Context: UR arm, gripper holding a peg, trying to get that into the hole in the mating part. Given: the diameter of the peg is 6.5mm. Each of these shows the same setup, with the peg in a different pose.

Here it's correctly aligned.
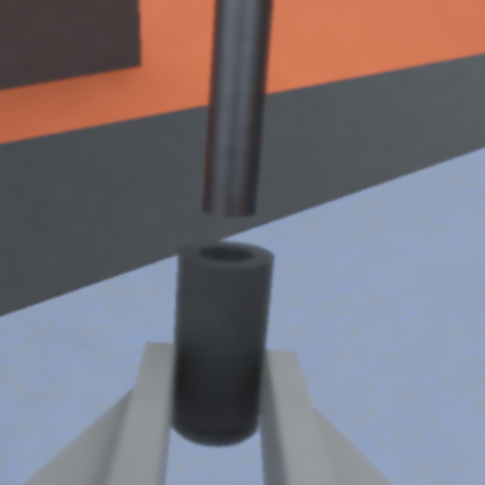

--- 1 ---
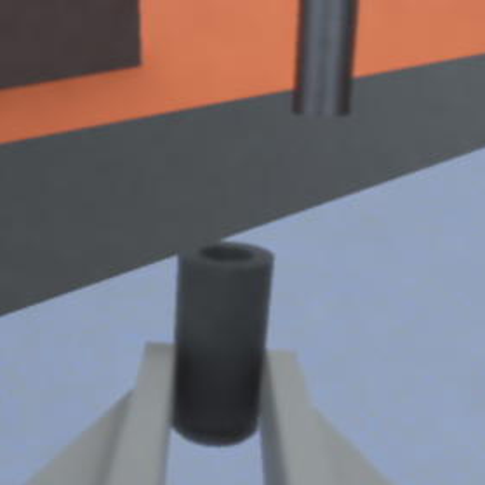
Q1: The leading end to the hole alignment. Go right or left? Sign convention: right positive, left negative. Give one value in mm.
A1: -9.5
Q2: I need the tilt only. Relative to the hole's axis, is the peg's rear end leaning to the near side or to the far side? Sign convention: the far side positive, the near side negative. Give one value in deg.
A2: 1
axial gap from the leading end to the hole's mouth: 17.2 mm

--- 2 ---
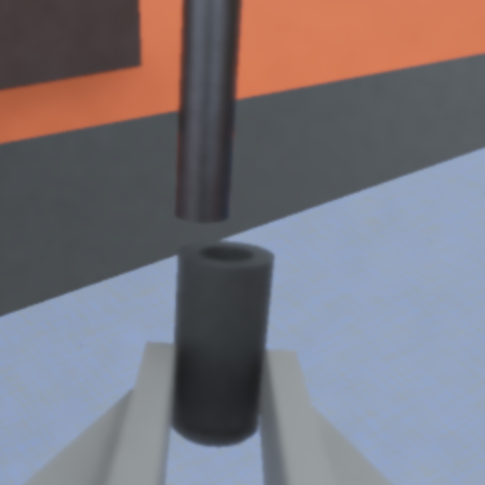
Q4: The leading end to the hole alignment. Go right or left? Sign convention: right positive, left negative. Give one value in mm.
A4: 3.2
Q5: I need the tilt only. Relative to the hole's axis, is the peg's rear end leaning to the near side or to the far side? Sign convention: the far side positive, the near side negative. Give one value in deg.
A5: -2
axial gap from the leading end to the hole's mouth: 4.7 mm

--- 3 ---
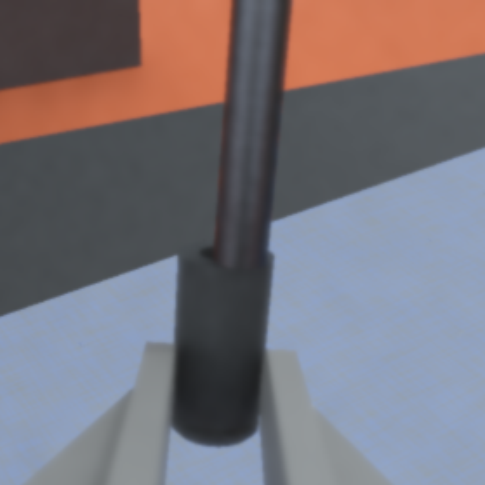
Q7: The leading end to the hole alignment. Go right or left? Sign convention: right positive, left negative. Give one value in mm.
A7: -1.7
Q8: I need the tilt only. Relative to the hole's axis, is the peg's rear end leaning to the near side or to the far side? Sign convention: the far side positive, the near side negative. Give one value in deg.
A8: 0
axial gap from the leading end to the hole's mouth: 0.2 mm

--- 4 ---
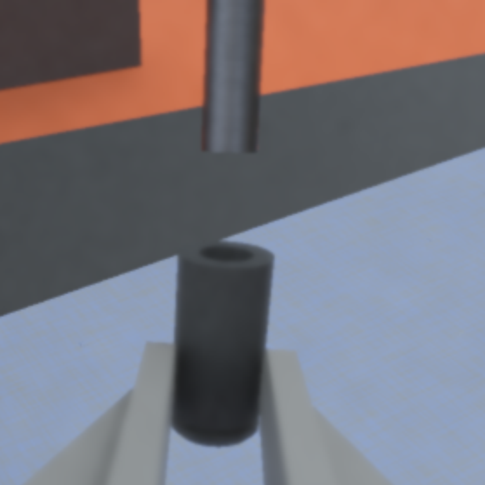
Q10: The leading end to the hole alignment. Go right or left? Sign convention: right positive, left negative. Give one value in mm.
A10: 0.5
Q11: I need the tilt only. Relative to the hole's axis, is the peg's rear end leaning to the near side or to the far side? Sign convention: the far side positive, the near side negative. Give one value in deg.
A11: 8
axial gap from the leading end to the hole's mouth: 12.3 mm

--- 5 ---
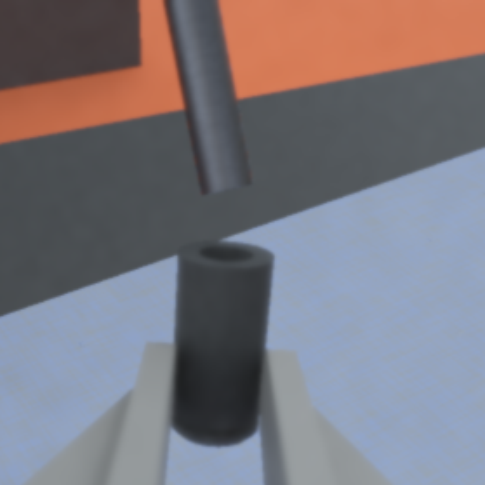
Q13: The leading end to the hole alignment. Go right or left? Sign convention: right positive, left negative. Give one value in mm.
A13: 0.4
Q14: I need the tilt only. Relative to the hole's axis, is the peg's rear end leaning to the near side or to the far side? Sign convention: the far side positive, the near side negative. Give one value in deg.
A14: 13
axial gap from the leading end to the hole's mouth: 6.9 mm

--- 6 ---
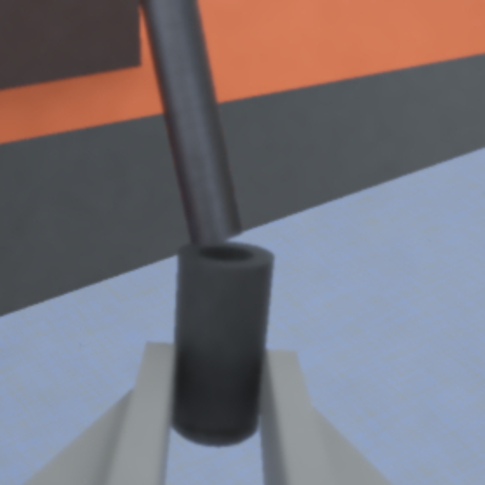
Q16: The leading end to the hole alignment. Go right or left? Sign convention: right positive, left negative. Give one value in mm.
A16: 1.3
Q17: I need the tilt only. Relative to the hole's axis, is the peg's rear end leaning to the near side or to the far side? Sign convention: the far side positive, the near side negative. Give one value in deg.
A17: 5
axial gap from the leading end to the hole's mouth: 1.9 mm

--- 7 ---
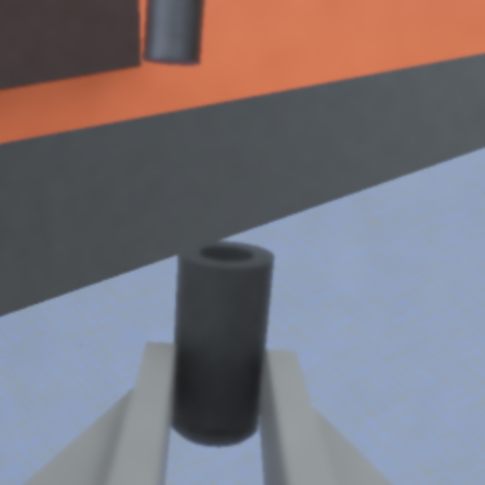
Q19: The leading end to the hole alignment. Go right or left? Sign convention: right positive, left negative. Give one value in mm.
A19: 7.6
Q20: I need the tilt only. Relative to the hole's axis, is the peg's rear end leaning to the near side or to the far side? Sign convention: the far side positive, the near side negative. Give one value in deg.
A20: 11
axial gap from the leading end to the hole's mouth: 21.5 mm
